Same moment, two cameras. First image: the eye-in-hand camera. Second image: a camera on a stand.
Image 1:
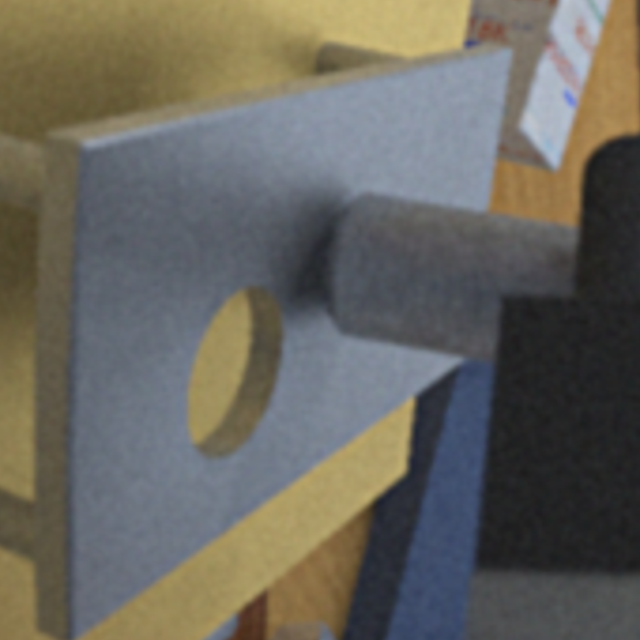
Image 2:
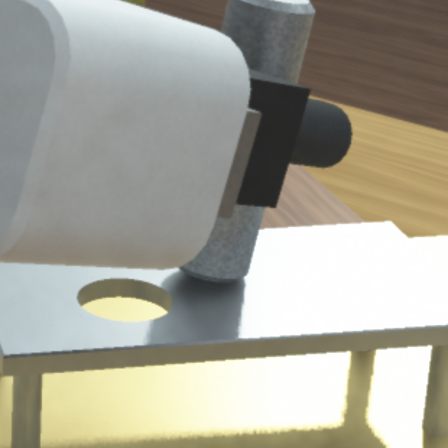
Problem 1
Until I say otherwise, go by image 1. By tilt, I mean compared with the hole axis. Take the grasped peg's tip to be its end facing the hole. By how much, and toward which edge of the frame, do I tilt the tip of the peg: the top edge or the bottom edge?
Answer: 6° toward the top edge
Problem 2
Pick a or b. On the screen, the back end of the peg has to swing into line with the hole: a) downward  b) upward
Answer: a
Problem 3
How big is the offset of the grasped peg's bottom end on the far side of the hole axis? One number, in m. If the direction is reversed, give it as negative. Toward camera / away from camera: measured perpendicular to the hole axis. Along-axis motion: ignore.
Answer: 0.0130
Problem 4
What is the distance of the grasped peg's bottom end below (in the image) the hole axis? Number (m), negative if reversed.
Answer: -0.0133
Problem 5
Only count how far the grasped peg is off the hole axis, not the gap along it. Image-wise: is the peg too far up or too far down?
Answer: Too far up
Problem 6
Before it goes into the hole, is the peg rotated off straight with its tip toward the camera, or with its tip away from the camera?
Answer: It's rotated with its tip toward the camera.
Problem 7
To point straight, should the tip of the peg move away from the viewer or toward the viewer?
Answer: away
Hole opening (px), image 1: (237, 373)
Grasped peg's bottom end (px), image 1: (343, 261)
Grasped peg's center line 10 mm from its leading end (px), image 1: (438, 278)
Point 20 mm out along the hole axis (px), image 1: (431, 435)
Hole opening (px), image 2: (124, 299)
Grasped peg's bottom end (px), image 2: (206, 268)
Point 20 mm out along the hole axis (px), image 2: (130, 193)
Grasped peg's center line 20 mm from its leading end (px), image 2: (232, 165)
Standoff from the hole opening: 0.0012 m
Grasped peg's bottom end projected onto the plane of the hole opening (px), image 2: (206, 275)
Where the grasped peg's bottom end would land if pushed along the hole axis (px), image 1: (332, 258)
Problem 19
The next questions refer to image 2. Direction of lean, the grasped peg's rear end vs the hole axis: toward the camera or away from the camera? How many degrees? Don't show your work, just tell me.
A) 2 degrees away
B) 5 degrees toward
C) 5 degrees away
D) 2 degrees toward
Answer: C
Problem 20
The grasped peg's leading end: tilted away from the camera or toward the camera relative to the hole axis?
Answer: Toward
